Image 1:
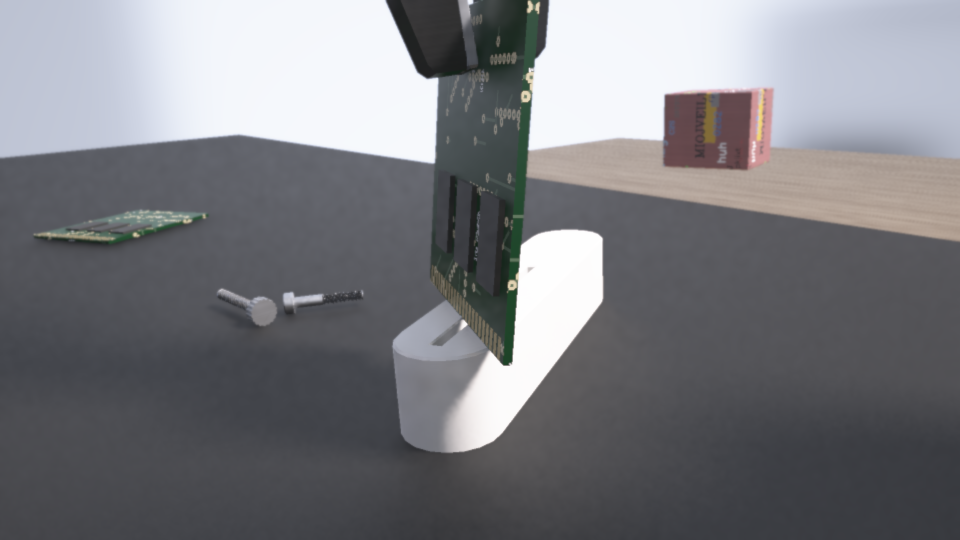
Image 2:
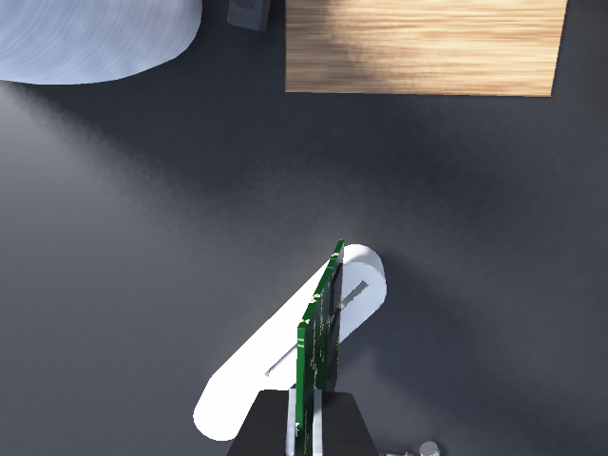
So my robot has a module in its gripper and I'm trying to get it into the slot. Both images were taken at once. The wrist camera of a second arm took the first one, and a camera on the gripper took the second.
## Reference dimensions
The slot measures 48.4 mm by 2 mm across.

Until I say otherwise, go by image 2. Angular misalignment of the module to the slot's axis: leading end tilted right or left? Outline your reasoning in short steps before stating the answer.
Leading end at [338, 311]
50 mm back along its center line: [303, 421]
If it were straight, that would be at [331, 426]
The difference has a component of 28.5 px left
At about 4.82 px/mm, that's 28.5 / 4.82 = 5.9 mm
Its tail end leans asin(5.9 / 50) = 7° that way, so its leading end points right
Answer: Right
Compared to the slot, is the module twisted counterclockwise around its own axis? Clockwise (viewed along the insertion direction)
Yes
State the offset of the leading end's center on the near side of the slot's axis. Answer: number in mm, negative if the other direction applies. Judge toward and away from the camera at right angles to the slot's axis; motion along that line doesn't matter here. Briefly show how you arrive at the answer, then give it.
Image 2: leading end at [338, 311], slot at [313, 332]
Image 1: leading end at [463, 316], slot at [490, 299]
Let g be the gap along the axis, d the offset away from image 2's camera, and s the offset to the right in image 2
s ≈ 7.2 mm
In image 2 it looks -7.5 mm out along the axis: 0.51 g + 0.86 d - 0.04 s = -7.5
In image 1 it looks -2.8 mm out along the axis: 0.95 g + 0.31 d - 0.07 s = -2.8
Solving: g = 0.4 mm, d = -8.6 mm
Answer: 8.6
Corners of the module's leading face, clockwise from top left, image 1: [430, 281], [437, 281], [511, 364], [501, 365]
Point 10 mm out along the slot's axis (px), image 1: [488, 249]
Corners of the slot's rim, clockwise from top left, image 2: [263, 374], [362, 281], [367, 285], [268, 378]
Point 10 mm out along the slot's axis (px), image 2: [310, 349]
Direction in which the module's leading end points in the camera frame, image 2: [0.22, -0.28, 0.93]
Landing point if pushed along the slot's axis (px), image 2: [338, 311]
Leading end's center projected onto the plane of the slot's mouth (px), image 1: [464, 318]
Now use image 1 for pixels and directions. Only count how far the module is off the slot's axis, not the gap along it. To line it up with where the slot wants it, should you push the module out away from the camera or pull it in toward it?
Push out
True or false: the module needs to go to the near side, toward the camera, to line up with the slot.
False
